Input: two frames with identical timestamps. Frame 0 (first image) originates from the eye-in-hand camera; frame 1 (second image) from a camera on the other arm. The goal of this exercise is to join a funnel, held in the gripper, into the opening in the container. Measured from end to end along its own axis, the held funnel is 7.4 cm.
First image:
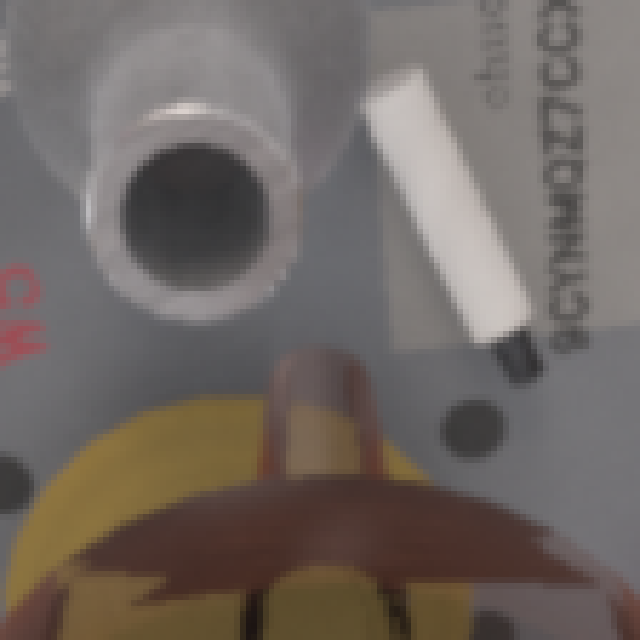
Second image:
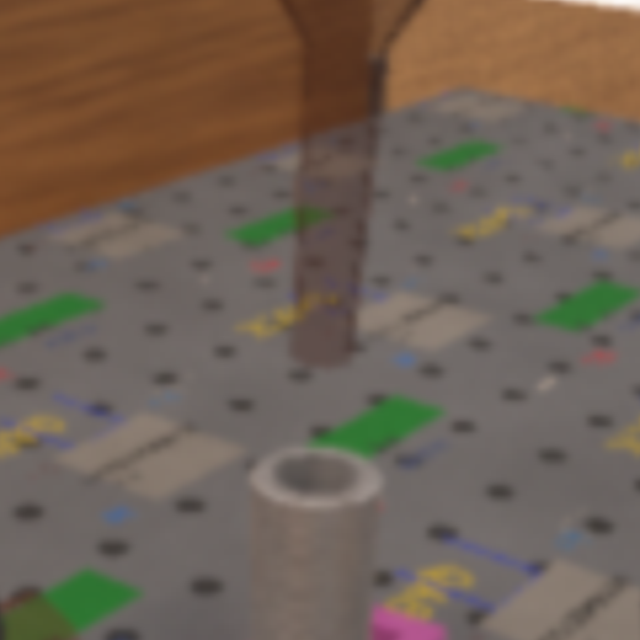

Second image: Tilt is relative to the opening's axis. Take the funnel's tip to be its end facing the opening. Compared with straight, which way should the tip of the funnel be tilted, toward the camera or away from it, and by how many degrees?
Toward the camera, 3°
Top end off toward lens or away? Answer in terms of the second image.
toward
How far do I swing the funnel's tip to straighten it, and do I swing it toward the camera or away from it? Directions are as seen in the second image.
3°, toward the camera
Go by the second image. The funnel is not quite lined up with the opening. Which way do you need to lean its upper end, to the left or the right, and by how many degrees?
To the left, 2°
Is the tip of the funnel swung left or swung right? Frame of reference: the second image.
It's swung left.
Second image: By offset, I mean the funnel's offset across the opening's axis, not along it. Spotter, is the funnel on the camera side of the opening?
No
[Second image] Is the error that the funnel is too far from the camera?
Yes
